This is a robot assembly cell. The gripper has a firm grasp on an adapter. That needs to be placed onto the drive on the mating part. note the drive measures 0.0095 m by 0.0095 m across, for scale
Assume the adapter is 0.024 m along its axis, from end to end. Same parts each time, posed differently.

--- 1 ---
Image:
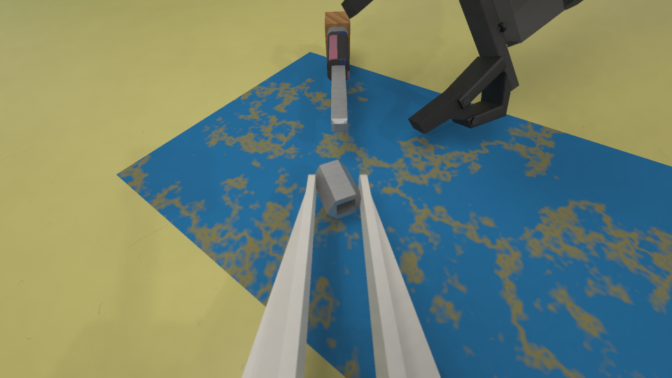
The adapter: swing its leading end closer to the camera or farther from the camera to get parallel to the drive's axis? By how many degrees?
2° farther

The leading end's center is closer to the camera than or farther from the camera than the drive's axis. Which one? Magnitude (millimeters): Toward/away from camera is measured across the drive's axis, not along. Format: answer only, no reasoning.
11.9 mm farther

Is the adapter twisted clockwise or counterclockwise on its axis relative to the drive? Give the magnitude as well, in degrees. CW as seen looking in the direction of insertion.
1° counterclockwise
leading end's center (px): (329, 172)
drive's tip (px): (339, 127)
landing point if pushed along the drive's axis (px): (330, 143)

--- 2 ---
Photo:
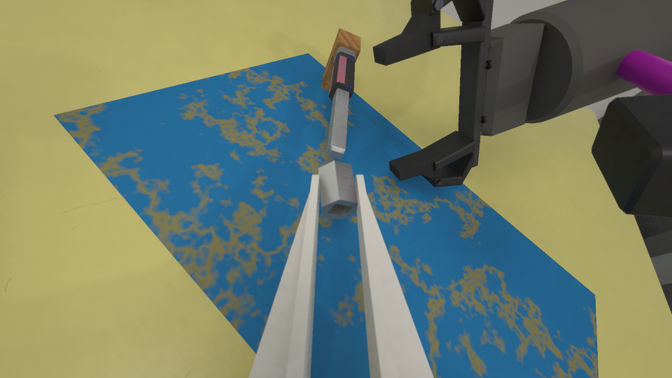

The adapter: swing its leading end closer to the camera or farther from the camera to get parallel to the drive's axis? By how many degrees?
3° farther

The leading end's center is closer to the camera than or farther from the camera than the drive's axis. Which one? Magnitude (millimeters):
3.0 mm closer

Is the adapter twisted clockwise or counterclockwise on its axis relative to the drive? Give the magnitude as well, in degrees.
7° clockwise
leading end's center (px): (335, 171)
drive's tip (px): (335, 154)
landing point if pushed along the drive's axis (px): (336, 151)
